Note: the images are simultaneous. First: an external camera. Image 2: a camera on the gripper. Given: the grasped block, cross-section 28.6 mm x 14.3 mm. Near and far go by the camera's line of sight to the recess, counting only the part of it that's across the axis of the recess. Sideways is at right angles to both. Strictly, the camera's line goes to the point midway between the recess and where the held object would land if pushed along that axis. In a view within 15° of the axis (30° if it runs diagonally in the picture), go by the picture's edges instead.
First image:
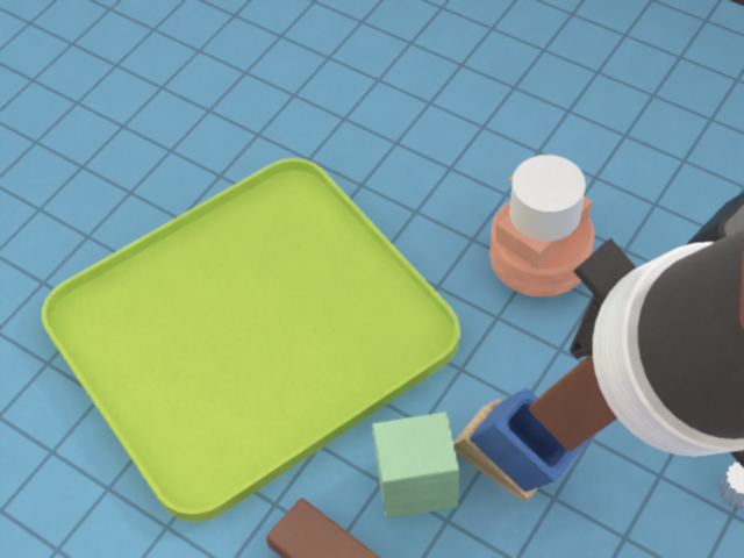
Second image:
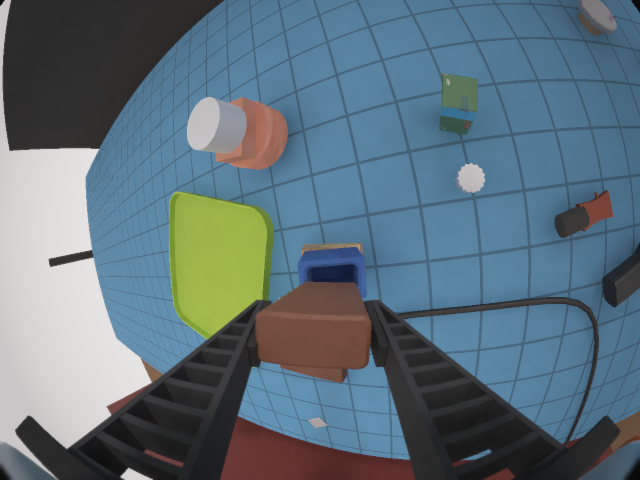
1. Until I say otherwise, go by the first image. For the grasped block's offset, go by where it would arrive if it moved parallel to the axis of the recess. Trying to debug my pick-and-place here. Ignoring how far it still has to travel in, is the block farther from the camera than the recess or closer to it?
Closer
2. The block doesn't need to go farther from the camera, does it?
Yes, it does.
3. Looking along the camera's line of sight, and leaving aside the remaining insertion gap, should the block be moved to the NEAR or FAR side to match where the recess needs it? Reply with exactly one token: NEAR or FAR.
FAR
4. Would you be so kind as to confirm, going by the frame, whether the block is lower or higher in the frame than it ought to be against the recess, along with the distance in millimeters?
Higher, 1 mm
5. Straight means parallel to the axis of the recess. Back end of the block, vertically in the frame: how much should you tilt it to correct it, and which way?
7°, down
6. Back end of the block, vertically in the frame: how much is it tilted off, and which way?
7°, up
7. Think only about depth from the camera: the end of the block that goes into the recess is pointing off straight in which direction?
Toward the camera
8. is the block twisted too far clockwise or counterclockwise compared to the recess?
clockwise
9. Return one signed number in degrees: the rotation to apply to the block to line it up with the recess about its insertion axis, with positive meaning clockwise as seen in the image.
-6
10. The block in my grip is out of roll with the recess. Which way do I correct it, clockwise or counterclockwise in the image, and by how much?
Counterclockwise, by 6°.
